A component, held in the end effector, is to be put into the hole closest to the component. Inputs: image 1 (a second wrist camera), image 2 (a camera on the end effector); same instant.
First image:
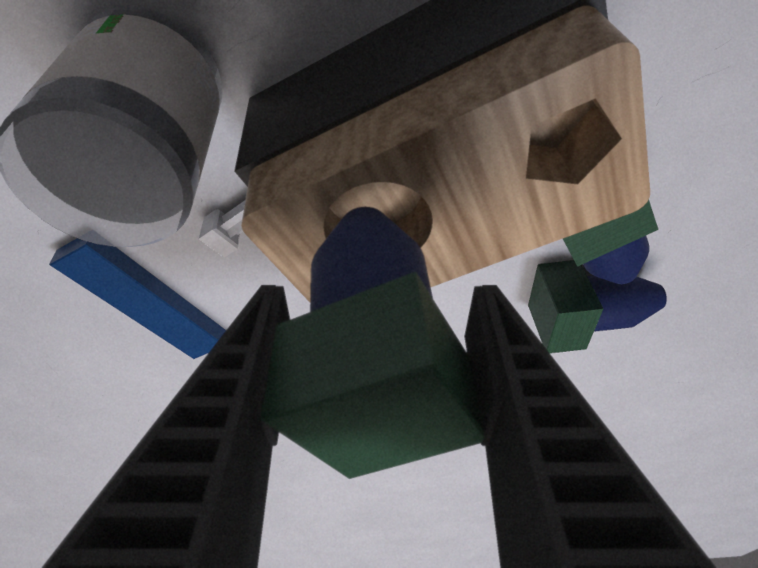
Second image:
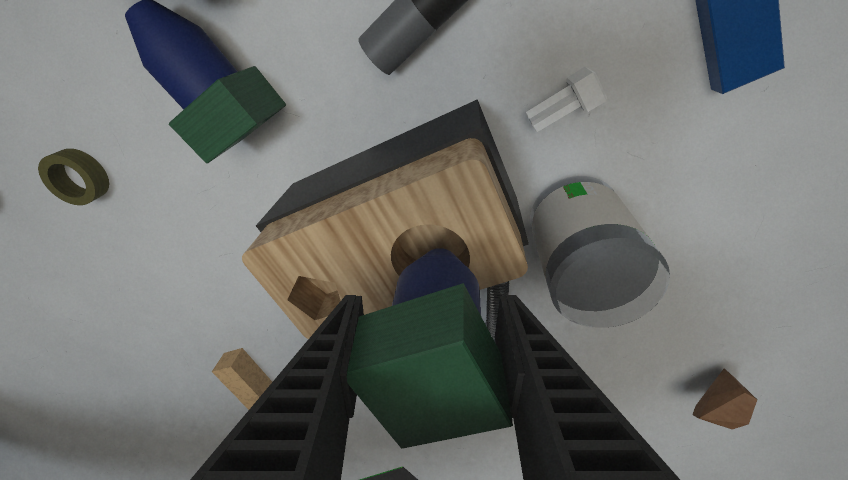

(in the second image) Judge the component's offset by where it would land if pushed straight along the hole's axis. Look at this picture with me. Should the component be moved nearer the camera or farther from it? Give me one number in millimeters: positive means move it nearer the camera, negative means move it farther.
+1 mm

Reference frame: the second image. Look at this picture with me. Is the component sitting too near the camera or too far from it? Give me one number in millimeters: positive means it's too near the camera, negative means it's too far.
-1 mm

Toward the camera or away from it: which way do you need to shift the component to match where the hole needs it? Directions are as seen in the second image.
Toward

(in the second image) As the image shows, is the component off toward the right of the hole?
Yes

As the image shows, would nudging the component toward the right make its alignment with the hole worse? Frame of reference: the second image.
Yes

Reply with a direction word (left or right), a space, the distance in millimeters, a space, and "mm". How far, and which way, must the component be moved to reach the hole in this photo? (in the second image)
left 4 mm
